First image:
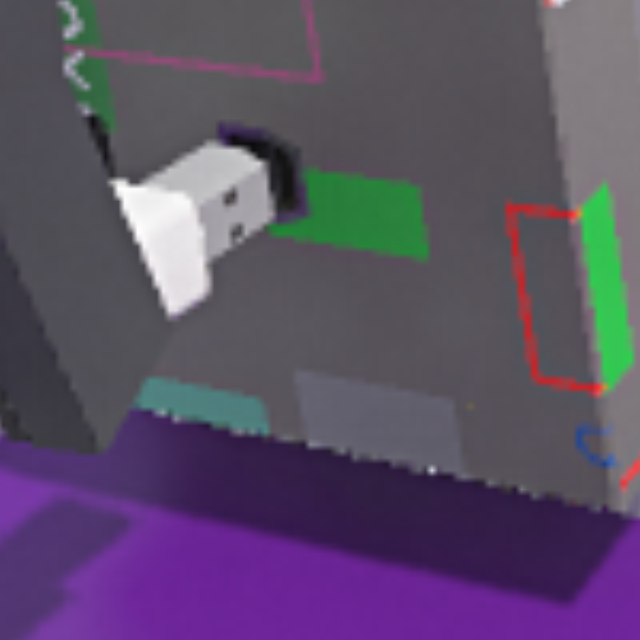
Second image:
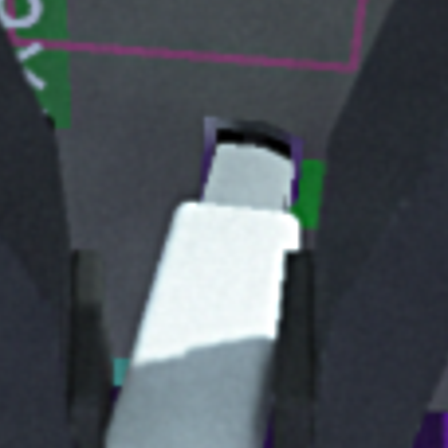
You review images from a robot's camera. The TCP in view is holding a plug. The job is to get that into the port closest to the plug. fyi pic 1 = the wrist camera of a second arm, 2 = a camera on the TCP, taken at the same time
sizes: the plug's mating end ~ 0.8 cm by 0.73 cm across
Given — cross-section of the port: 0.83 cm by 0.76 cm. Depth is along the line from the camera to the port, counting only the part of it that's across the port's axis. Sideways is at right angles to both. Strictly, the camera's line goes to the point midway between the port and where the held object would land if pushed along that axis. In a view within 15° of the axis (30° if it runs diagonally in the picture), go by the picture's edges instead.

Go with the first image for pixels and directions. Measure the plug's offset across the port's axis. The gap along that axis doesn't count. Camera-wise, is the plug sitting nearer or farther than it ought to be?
nearer
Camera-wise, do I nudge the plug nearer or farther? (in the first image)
farther
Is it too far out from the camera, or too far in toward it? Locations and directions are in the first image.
Too far in toward the camera, 1 mm.
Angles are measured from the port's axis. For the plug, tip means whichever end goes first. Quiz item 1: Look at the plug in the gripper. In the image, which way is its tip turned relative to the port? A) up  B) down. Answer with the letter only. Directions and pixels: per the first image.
B
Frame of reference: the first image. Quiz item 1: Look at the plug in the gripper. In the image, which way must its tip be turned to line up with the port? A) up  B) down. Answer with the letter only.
A
